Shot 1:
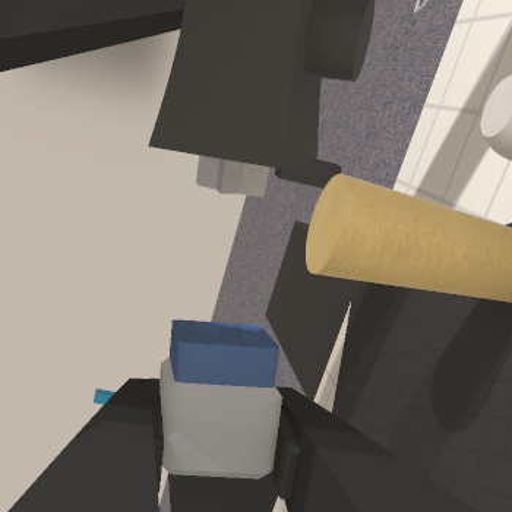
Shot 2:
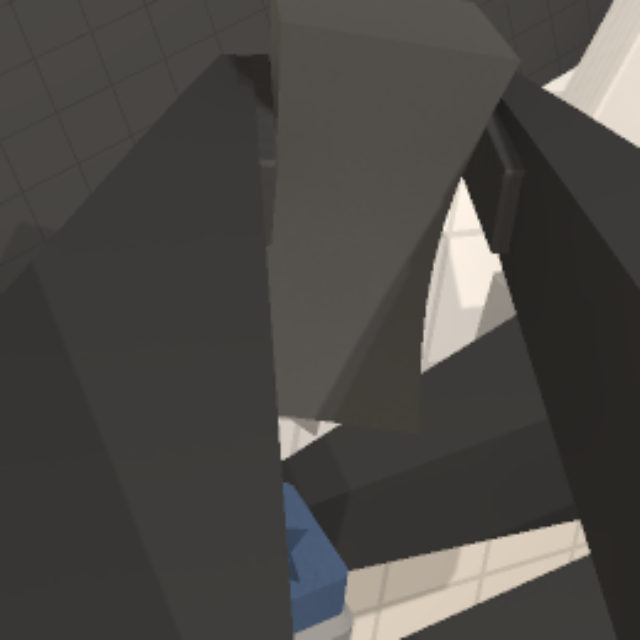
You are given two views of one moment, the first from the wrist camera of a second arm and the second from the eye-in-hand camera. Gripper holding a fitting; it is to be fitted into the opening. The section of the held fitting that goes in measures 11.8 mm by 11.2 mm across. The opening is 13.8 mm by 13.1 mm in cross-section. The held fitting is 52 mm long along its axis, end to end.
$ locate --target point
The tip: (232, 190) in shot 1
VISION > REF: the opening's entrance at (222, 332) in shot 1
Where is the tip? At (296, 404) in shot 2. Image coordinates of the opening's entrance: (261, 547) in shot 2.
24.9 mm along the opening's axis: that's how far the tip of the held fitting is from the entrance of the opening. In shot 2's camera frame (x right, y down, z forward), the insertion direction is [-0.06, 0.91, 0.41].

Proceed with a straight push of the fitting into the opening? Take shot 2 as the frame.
Not yet. Tilt the fitting's tail end 6.3 deg left and 6.5 deg closer to the camera, pivoting on its tip. Twist it 25.6 deg counterclockwise, as seen from its tail end. Shift the fitting 3 mm left. Then push it straight in.
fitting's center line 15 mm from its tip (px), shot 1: (248, 92)
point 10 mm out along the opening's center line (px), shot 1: (228, 277)
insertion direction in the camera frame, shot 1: [-0.07, 0.96, 0.26]
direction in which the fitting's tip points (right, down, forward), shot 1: [-0.11, 0.91, 0.40]
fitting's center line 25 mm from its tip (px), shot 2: (337, 227)
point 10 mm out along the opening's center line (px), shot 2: (265, 492)
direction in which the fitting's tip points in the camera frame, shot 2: [-0.18, 0.93, 0.31]
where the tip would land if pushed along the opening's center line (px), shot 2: (283, 548)
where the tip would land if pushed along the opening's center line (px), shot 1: (217, 336)
